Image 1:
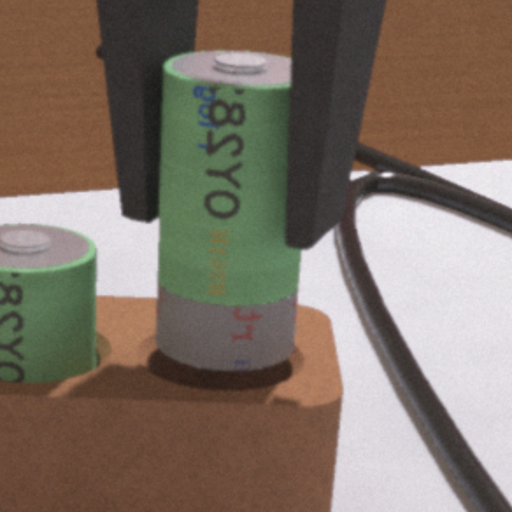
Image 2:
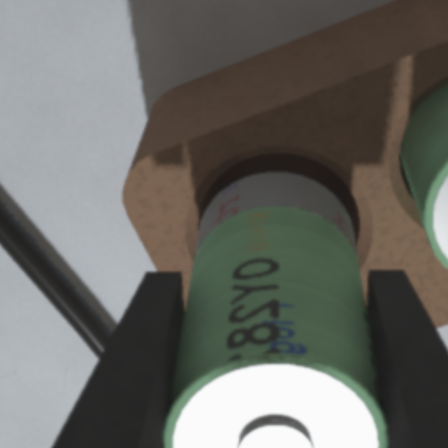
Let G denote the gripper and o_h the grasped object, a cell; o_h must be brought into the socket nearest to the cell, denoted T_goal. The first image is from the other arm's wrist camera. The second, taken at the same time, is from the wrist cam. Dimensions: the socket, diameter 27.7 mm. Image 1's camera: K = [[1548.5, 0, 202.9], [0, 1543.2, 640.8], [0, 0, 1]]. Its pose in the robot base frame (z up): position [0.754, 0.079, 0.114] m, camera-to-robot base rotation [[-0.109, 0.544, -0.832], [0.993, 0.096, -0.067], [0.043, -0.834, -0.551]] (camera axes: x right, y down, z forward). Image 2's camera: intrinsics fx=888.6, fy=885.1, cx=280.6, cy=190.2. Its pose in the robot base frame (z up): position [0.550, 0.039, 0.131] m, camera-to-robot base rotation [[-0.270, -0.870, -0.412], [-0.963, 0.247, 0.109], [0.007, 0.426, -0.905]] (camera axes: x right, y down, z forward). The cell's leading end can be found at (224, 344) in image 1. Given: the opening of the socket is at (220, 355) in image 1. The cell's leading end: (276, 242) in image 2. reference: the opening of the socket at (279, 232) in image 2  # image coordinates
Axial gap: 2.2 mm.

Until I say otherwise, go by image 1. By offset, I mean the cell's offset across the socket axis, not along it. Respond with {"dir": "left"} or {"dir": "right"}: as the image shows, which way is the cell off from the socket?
{"dir": "right"}

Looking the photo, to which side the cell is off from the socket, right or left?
Right

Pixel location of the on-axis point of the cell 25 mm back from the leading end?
(232, 212)

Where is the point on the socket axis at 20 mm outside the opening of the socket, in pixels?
(225, 252)

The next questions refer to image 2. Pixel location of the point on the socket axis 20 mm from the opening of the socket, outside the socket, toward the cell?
(279, 295)

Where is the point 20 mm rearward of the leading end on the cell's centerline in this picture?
(275, 307)

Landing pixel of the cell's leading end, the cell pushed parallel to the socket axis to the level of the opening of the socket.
(275, 235)

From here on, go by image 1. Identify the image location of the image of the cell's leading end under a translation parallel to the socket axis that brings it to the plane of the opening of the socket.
(224, 355)
